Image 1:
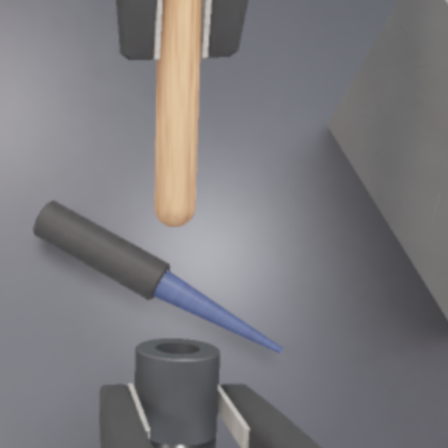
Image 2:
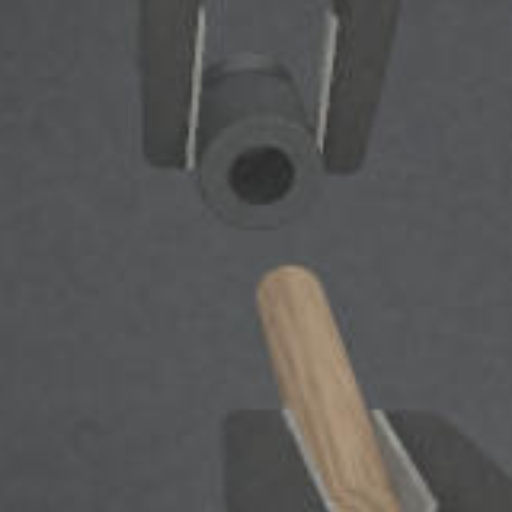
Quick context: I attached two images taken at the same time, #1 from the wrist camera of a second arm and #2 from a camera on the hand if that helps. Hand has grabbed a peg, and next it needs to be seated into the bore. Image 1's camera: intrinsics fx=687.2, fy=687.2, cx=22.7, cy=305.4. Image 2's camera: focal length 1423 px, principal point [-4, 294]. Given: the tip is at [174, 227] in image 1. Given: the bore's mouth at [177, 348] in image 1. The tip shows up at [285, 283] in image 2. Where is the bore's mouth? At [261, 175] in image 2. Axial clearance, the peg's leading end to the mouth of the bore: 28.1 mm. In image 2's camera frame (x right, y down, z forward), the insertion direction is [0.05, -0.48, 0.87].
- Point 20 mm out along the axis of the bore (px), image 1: [180, 264]
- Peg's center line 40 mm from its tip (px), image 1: [178, 45]
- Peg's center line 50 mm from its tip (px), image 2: [349, 491]
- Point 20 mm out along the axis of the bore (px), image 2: [276, 232]
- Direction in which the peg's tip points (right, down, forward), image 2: [0.04, -0.46, 0.89]
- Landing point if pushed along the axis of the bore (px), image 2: [263, 199]
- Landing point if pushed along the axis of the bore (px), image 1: [170, 343]
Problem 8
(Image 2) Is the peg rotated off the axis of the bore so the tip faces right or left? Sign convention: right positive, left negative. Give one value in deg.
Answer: -1
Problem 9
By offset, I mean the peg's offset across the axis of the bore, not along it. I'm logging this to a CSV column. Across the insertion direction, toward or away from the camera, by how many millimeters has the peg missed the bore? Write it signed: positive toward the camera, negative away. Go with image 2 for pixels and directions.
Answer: -4.1
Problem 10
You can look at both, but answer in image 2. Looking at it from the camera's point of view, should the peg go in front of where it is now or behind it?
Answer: front
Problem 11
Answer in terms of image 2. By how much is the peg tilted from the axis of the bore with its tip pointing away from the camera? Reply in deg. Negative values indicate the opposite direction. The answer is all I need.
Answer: 1
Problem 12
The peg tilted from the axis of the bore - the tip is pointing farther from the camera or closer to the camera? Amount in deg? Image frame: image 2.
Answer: Farther, 1°
